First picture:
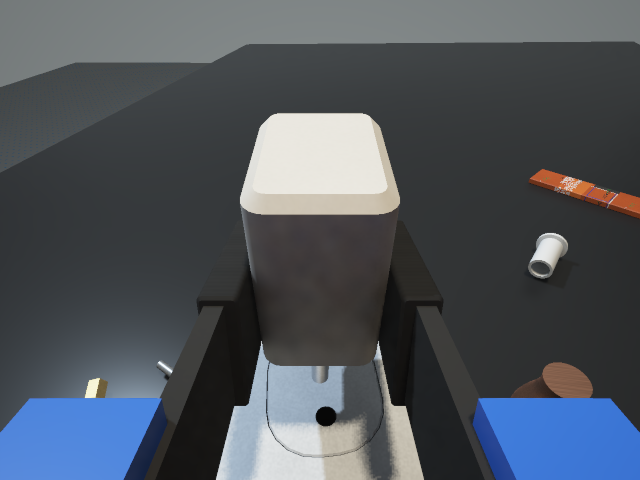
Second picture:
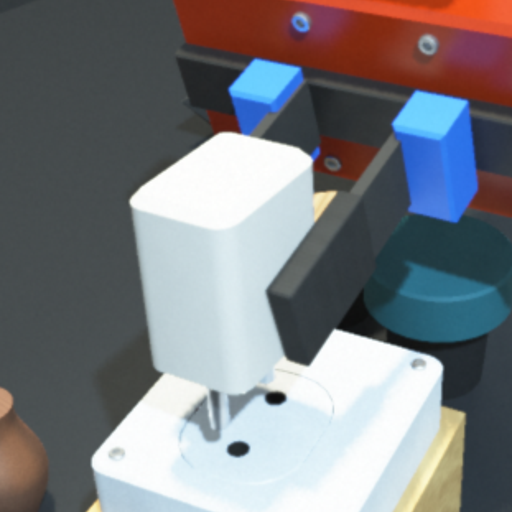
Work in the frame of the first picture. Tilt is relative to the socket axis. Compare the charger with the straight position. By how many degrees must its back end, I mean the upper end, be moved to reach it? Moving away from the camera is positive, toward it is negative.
+3.3°
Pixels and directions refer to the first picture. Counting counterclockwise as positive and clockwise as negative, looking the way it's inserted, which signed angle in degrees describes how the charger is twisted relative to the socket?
-4.9°
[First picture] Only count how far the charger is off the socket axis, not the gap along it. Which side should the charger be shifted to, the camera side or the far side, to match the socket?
The camera side, 5 mm.
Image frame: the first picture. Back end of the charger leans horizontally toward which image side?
Right
